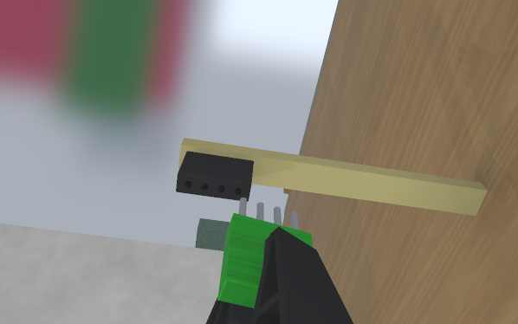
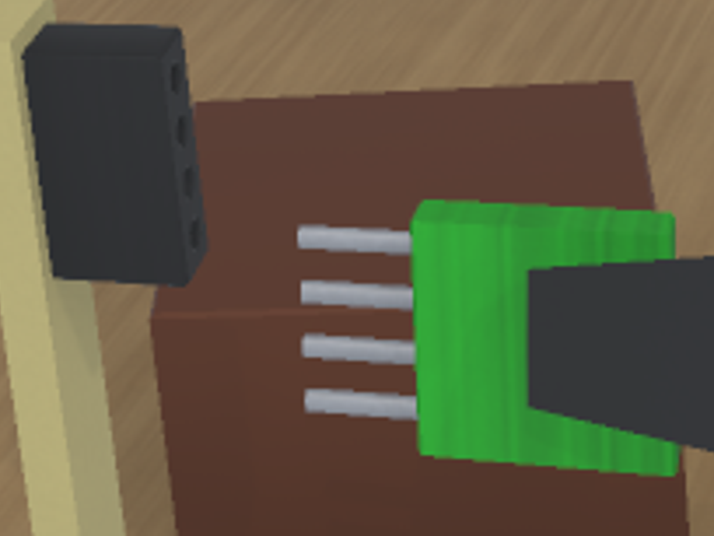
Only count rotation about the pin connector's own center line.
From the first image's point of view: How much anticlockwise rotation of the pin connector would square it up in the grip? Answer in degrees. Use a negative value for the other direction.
-19
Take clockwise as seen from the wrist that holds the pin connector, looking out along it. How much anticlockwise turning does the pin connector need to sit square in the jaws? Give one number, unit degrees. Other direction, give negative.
-19
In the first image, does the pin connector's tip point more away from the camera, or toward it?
away
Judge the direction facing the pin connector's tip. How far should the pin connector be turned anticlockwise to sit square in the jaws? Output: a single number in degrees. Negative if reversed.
19
